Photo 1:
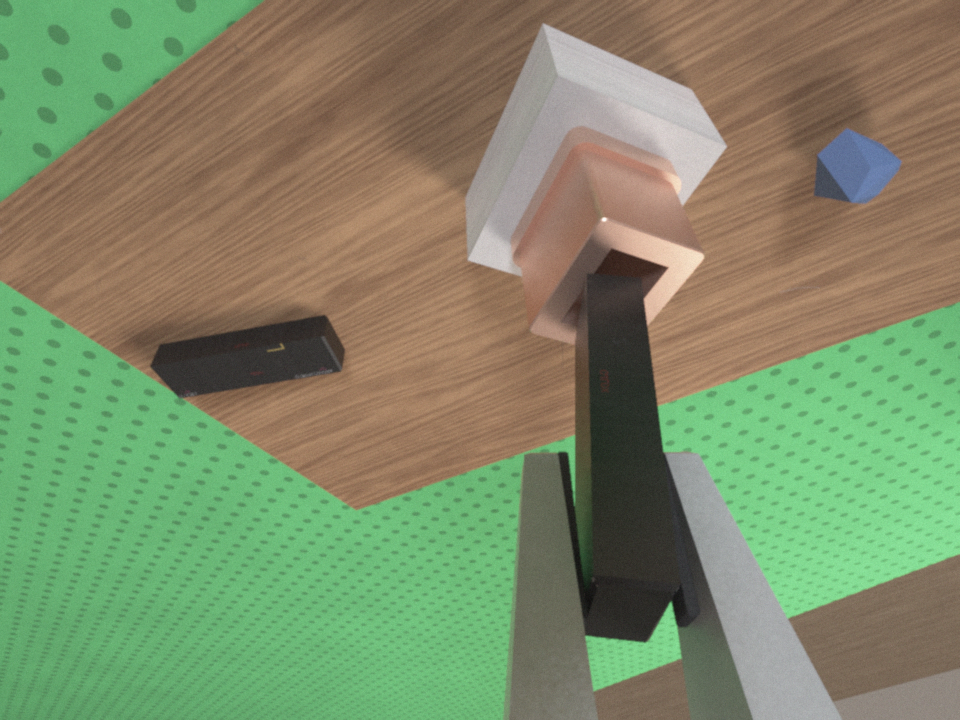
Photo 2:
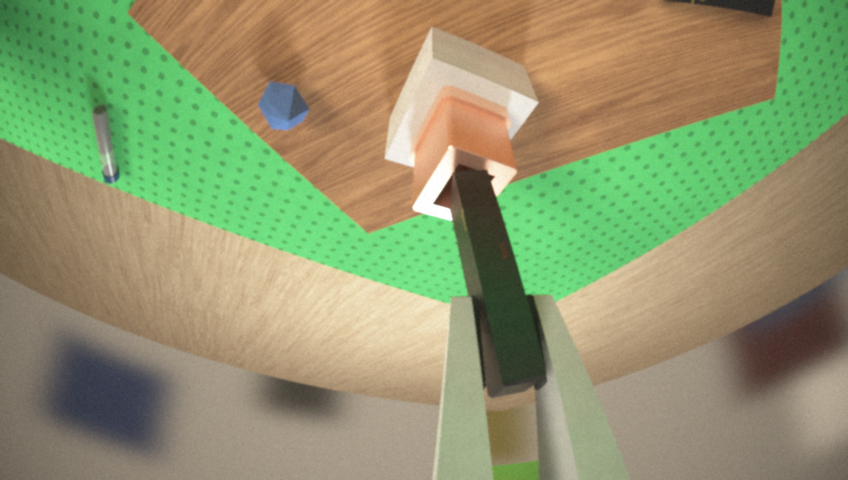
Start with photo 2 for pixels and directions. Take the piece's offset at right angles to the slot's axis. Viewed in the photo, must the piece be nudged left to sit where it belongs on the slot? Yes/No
Yes

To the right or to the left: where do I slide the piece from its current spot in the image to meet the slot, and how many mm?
To the left, 2 mm

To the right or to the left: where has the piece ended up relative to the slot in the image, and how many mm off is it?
To the right, 2 mm

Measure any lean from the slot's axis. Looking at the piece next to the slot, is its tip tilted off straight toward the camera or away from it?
Its tip is tilted off toward the camera.

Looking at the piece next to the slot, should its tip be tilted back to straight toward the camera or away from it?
Its tip should be tilted back away from the camera.

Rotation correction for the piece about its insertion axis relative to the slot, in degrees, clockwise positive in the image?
+22

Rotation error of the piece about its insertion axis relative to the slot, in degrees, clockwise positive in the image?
-22

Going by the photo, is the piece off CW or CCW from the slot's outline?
It's off 22° CCW.

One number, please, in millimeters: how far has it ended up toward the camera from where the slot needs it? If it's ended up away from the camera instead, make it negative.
+3 mm

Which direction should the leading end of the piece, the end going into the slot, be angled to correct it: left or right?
right

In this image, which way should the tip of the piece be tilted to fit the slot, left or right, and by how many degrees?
Right, 8 degrees

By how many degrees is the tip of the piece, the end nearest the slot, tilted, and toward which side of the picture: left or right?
8° to the left
